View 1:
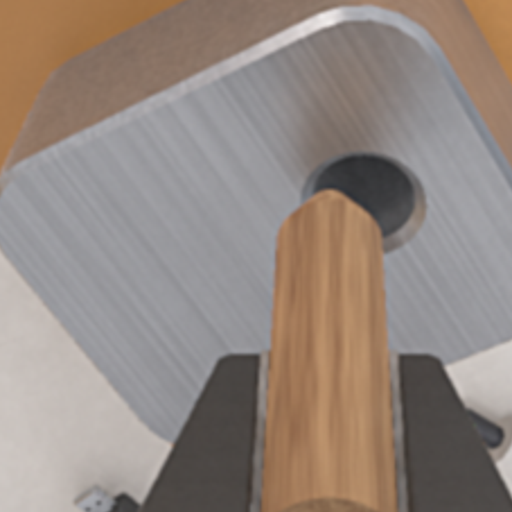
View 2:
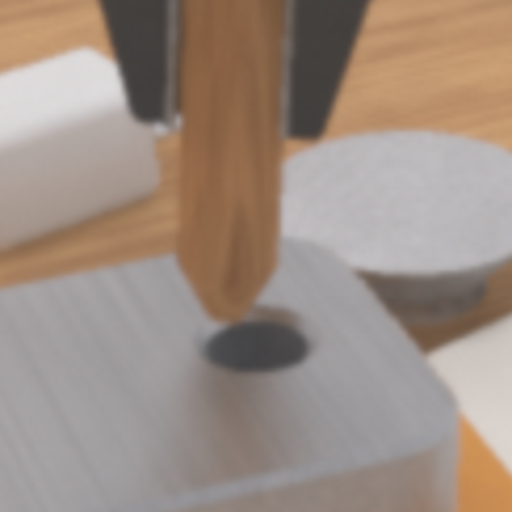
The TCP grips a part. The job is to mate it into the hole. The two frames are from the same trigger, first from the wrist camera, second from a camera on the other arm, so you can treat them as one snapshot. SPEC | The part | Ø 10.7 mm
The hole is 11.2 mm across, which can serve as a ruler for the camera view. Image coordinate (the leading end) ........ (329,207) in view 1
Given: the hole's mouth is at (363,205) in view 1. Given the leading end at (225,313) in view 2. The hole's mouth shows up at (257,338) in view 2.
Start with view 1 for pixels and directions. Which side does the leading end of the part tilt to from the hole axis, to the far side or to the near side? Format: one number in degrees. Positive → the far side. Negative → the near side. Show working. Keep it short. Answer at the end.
If it were straight, the part would be seen about 35° from end-on
It's seen about 35° from end-on
Its tail end leans 35 - 35 = 0°
So: 0

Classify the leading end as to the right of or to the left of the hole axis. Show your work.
Leading end at (329,207), hole at (363,205)
Gap along the axis ≈ 2.2 mm
Pushed straight in, it lands at (330,195)
Its miss has a component of 33.5 px left
Scale that way ≈ 9.39 px/mm
Offset = 33.5 / 9.39 = 3.6 mm
So: Left
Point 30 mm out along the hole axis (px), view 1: (351,400)
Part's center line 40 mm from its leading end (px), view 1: (329,498)
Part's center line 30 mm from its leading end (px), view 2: (235,55)
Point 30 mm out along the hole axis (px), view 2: (252,80)
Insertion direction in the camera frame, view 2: [0.04, 0.85, 0.53]
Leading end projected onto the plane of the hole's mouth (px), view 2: (226,330)
